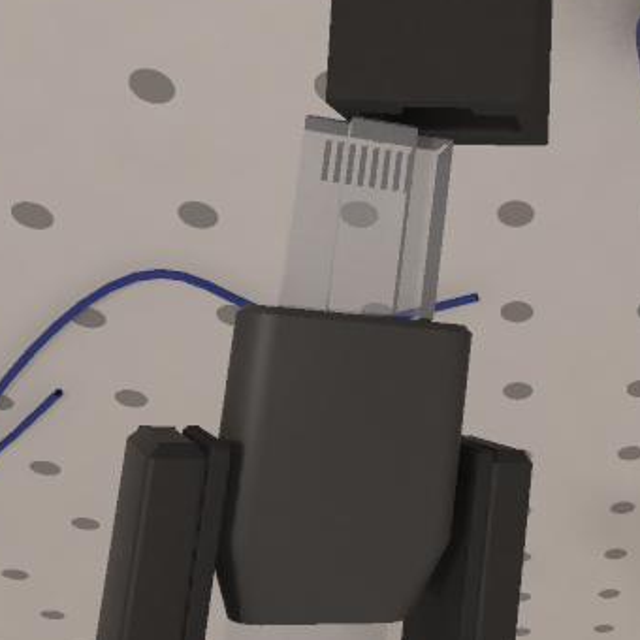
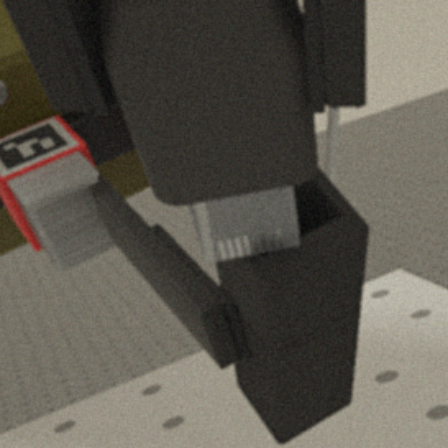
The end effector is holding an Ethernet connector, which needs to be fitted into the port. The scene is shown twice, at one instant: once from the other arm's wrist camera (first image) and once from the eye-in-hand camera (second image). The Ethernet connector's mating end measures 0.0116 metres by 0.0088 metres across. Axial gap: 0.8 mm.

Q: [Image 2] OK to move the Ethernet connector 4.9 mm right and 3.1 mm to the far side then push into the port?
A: No. Tilt the Ethernet connector's tail end 3.8° right, pivoting on its tip. Twist it 21.9° counterclockwise, as seen from its tail end. Then make that move, and push it straight in.
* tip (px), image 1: (376, 133)
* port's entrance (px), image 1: (446, 125)
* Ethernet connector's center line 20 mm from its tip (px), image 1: (346, 377)
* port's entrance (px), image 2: (287, 216)
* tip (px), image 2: (249, 234)
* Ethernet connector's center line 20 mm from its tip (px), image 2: (222, 113)
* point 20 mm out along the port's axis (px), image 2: (282, 92)
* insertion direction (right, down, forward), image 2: [-0.06, 0.46, 0.88]
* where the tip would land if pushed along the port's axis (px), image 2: (249, 237)
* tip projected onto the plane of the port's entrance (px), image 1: (377, 124)
